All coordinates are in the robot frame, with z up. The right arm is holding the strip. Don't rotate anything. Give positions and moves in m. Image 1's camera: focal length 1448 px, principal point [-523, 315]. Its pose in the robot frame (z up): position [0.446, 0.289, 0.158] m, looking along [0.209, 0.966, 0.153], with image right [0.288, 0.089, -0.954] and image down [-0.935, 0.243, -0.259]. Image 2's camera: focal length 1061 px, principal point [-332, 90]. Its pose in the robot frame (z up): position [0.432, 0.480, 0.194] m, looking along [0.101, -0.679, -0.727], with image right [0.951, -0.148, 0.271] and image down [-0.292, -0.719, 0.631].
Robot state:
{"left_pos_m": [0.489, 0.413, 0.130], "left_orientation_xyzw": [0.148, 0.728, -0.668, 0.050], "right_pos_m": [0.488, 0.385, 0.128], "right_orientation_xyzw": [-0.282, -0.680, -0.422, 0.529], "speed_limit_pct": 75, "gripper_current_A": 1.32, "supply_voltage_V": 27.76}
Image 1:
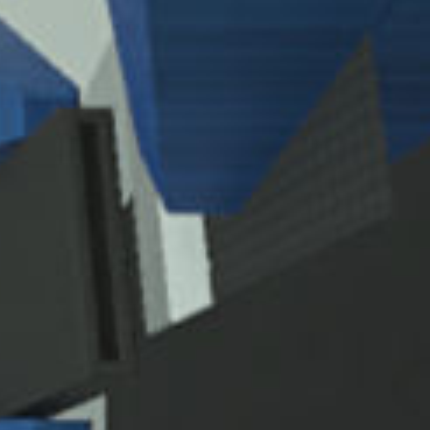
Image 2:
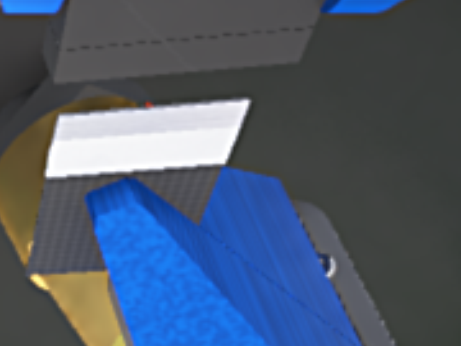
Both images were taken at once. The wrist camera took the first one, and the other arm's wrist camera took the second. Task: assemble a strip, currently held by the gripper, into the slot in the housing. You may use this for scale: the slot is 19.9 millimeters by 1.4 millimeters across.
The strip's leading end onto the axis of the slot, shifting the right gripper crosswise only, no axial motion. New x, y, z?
[0.488, 0.385, 0.128]
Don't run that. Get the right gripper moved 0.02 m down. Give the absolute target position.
[0.488, 0.385, 0.108]
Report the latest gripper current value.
1.32 A
